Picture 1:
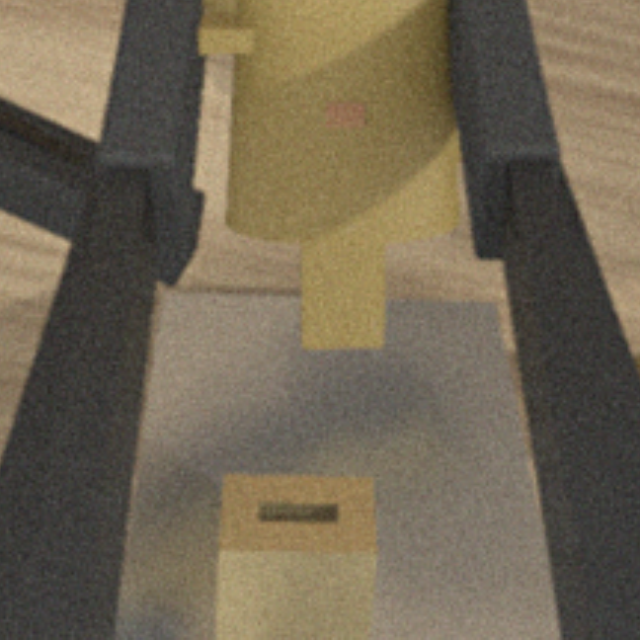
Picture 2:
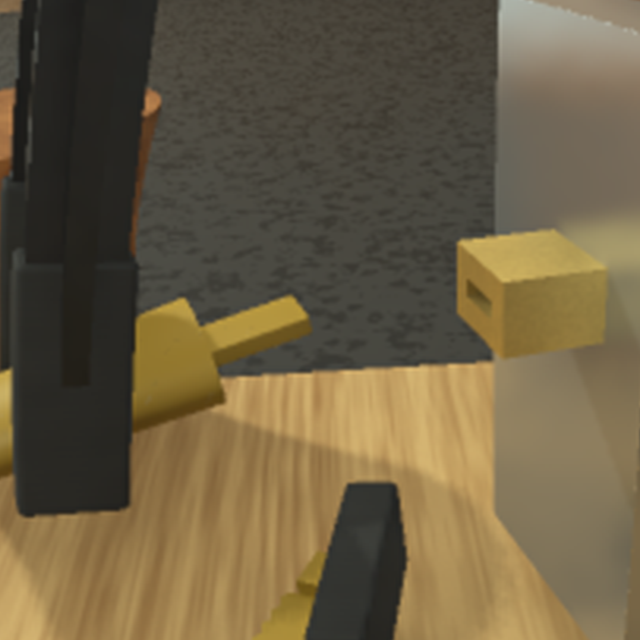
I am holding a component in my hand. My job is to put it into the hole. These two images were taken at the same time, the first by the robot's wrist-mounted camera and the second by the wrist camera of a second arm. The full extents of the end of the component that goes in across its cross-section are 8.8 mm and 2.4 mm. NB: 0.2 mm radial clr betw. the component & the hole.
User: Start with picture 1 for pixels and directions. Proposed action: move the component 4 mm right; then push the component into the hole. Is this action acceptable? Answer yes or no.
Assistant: No. That move goes the wrong way. Swing the component's back end 3° right and 10° towards the camera, pivoting on its tip. Move the component 4 mm left. Then slide it straight in.

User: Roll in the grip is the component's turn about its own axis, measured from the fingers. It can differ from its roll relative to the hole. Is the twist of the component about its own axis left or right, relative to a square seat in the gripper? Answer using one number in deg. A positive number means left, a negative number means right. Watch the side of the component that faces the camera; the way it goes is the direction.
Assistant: -1
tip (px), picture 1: (342, 343)
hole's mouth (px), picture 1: (298, 512)
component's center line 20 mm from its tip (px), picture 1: (343, 166)
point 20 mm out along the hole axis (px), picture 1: (307, 369)
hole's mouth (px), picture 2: (478, 298)
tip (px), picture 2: (302, 313)
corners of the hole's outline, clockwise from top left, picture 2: (467, 277), (491, 300), (491, 319), (467, 296)
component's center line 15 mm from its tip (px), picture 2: (195, 351)
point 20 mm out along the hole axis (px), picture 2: (336, 319)
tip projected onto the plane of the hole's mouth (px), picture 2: (469, 288)
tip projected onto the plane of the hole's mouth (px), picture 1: (330, 514)

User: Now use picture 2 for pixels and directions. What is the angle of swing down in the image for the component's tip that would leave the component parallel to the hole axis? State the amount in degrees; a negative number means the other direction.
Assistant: 10
